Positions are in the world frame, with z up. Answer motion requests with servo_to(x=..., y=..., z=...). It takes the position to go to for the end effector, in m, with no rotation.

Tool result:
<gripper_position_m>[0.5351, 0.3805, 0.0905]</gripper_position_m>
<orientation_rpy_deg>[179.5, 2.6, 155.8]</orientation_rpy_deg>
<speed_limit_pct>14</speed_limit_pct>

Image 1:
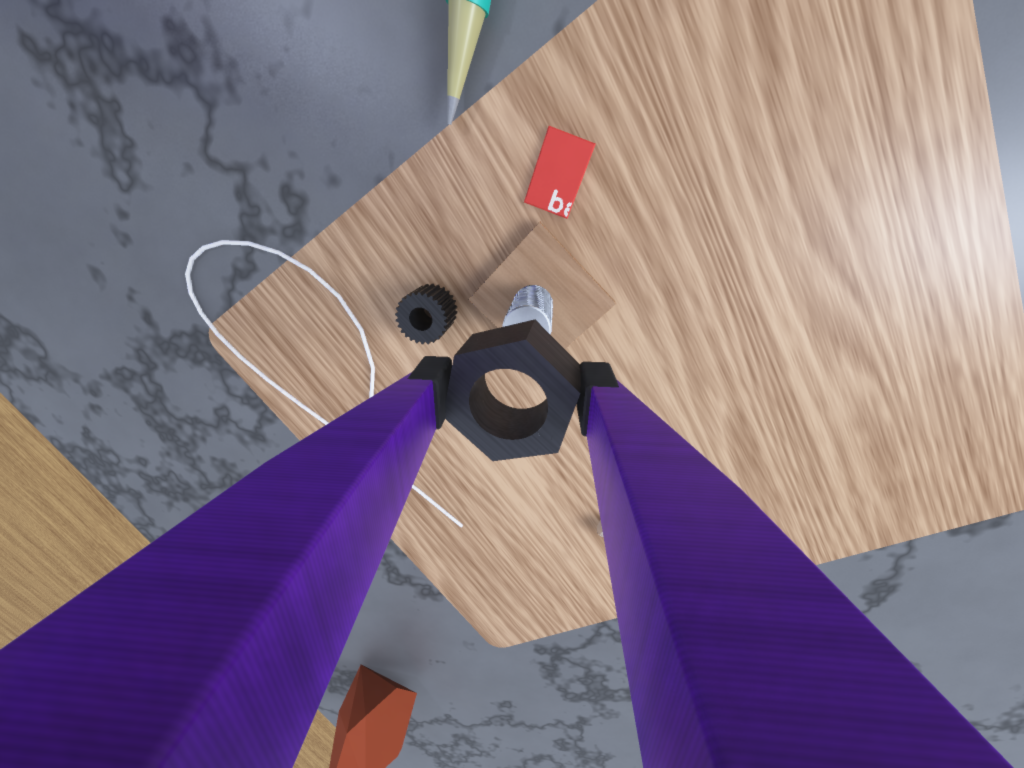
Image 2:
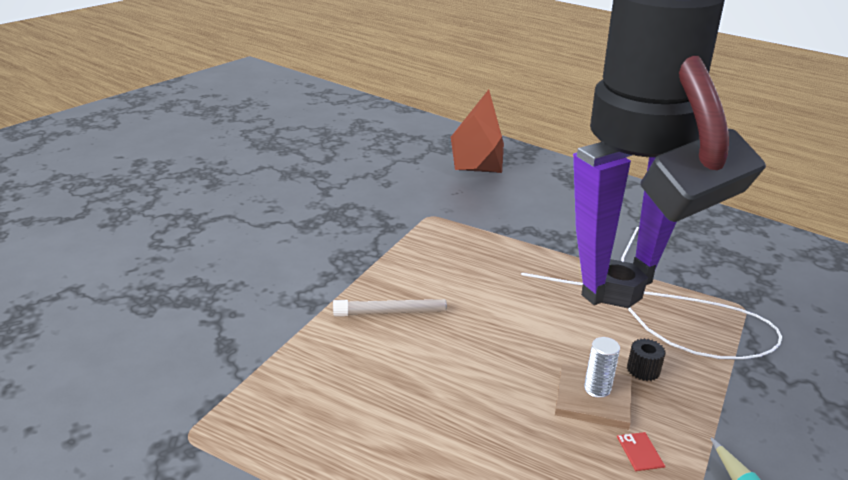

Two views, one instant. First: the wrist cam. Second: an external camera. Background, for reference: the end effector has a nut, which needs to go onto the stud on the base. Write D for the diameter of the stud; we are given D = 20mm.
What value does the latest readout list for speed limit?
14%

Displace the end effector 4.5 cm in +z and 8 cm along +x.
servo_to(x=0.6151, y=0.3805, z=0.1355)
